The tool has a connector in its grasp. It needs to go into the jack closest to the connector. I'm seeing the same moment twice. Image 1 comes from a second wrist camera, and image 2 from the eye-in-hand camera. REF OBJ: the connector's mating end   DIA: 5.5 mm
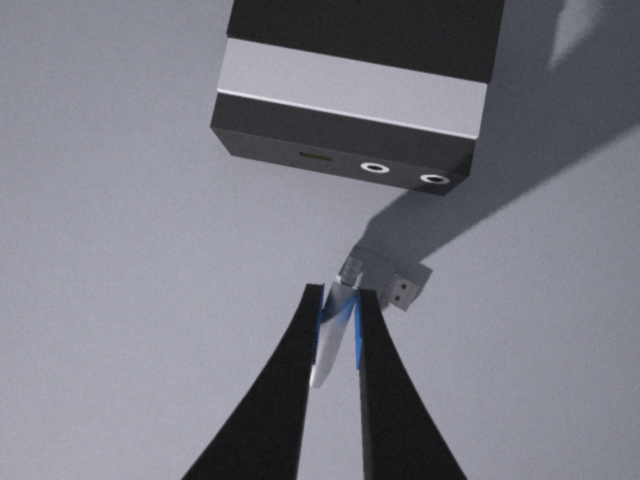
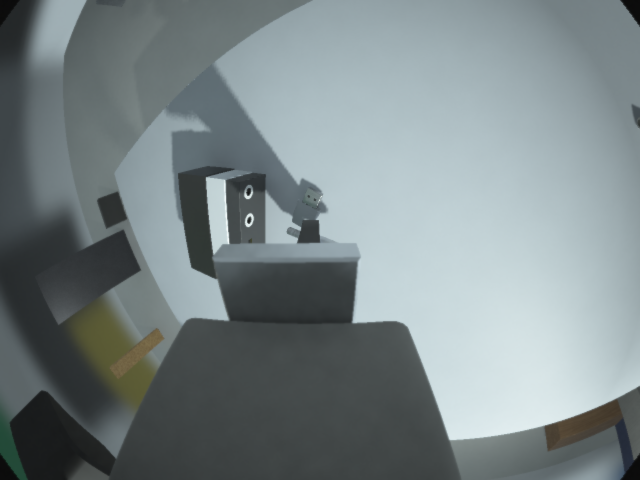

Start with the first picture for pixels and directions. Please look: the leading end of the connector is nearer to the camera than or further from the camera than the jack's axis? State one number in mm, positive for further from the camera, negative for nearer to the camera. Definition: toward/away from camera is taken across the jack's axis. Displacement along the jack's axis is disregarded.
0.4

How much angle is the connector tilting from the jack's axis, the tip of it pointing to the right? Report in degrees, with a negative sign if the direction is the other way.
9

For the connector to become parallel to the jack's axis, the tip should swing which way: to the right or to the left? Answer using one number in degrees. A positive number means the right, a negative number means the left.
-9
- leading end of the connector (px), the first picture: (356, 257)
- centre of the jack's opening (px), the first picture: (374, 167)
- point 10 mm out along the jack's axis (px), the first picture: (369, 193)
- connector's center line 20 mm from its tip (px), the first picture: (337, 309)
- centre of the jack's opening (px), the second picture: (249, 220)
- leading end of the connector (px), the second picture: (288, 230)
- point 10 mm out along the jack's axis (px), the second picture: (259, 222)
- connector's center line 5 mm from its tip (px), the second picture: (294, 232)
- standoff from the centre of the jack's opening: 34.0 mm
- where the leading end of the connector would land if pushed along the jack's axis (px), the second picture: (249, 220)
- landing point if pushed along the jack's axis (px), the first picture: (373, 167)

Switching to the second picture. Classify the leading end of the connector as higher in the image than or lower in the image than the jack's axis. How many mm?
0.2 mm lower

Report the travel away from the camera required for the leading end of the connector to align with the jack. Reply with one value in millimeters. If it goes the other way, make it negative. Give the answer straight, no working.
-0.6

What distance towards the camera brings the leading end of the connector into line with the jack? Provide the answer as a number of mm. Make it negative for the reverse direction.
0.6
